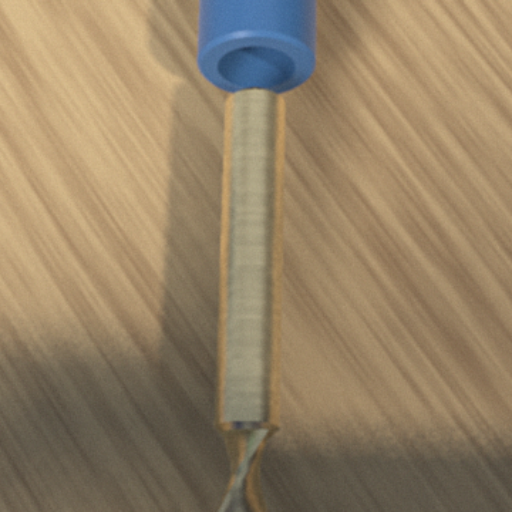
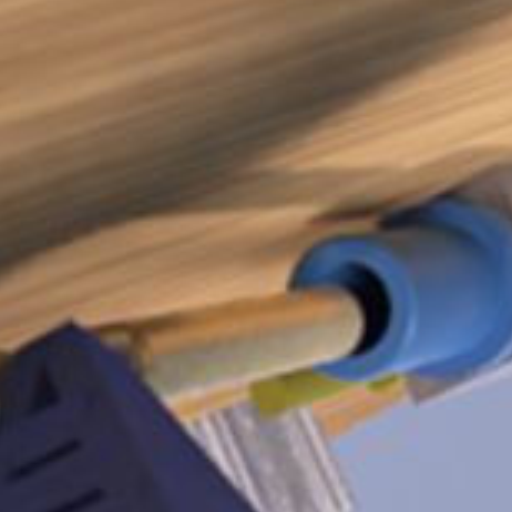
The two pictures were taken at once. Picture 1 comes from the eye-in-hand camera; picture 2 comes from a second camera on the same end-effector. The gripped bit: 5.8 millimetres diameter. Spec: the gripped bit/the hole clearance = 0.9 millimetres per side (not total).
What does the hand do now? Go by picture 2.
Move the gripped bit 0.7 mm up in the image. Then push it straight in.
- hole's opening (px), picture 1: (256, 67)
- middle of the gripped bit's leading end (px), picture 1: (255, 99)
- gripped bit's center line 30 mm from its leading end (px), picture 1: (247, 401)
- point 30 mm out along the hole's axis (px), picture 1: (250, 362)
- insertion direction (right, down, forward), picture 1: [0.03, -0.97, 0.25]
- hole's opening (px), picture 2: (347, 308)
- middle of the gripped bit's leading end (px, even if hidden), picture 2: (330, 321)
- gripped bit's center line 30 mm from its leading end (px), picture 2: (136, 363)
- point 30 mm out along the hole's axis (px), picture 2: (159, 346)
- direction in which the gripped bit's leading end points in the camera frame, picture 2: [0.49, -0.14, 0.86]
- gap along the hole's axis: 3.8 mm
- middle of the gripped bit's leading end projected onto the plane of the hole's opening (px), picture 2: (351, 317)
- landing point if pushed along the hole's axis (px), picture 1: (256, 63)

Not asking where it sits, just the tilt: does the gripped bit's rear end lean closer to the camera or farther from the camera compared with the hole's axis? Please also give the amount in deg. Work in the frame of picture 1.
0°
